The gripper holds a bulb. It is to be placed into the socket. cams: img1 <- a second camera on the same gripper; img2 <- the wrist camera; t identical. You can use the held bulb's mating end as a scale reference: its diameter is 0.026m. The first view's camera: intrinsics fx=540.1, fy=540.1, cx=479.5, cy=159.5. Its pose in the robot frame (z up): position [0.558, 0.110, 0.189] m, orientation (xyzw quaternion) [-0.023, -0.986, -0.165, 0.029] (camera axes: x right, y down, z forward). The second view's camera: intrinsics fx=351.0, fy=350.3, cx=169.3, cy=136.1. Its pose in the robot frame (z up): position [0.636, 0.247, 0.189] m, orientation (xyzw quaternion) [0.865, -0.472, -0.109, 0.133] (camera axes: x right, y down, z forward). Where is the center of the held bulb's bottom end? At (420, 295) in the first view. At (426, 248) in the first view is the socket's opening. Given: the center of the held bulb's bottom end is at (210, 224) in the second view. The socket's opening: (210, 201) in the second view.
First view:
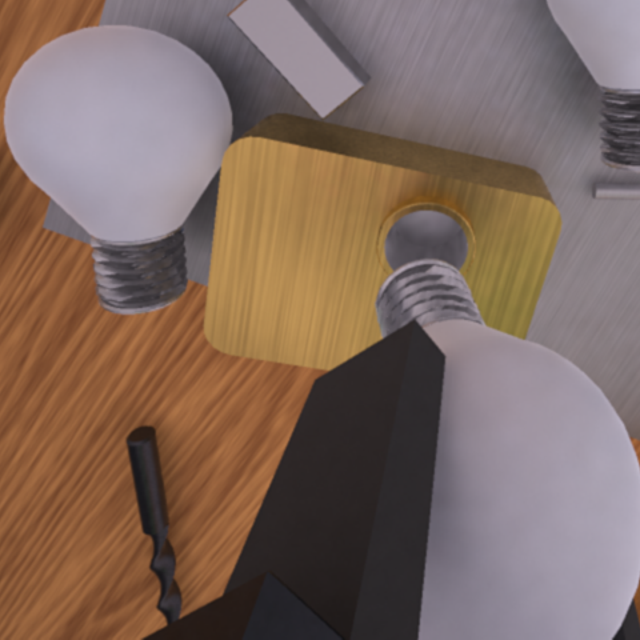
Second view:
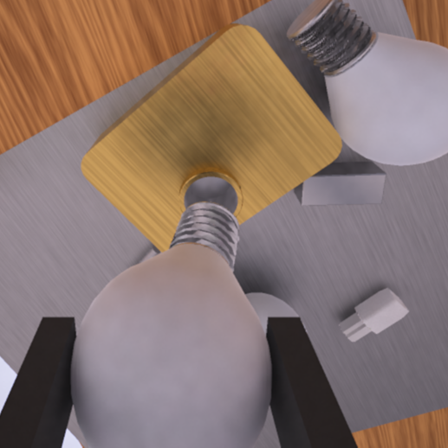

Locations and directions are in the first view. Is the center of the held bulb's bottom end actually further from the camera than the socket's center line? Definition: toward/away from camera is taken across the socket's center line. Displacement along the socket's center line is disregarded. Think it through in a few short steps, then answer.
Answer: The first view: leading end at (420, 295), socket at (426, 248)
The second view: leading end at (210, 224), socket at (210, 201)
Let g be the gap along the axis, d the offset away from the first view's camera, and s the offset to the right in the first view
s ≈ -0.7 mm
In the first view it looks 12.8 mm out along the axis: 0.47 g + 0.88 d = 12.8
In the second view it looks 9.7 mm out along the axis: 0.5 g - 0.63 d + 0.6 s = 9.7
Solving: g = 23.1 mm, d = 2.2 mm
Answer: Yes
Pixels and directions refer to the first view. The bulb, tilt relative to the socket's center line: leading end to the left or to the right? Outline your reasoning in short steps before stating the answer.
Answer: Leading end at (420, 295)
50 mm back along its center line: (475, 451)
If it were straight, that would be at (410, 441)
The difference has a component of 66.1 px to the right
At about 5.12 px/mm, that's 66.1 / 5.12 = 12.9 mm
Its back end leans asin(12.9 / 50) = 15° that way, so its leading end points to the left
Answer: Left
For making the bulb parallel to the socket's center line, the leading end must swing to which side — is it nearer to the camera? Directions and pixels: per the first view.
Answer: No
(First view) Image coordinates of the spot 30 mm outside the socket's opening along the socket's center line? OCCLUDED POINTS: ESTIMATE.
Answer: (422, 302)
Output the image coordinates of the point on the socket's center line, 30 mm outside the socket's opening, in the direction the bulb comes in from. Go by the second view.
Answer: (214, 237)
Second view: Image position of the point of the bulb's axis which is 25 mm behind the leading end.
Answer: (197, 269)
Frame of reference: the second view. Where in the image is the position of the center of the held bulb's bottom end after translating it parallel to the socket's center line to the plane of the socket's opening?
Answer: (208, 197)
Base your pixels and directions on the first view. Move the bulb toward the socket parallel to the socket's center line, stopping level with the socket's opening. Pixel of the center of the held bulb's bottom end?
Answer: (423, 254)
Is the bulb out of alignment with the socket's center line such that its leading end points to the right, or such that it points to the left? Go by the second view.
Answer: Right
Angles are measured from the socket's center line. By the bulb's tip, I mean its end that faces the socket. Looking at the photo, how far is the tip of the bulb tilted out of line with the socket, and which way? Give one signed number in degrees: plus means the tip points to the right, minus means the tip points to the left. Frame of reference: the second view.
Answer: 14°
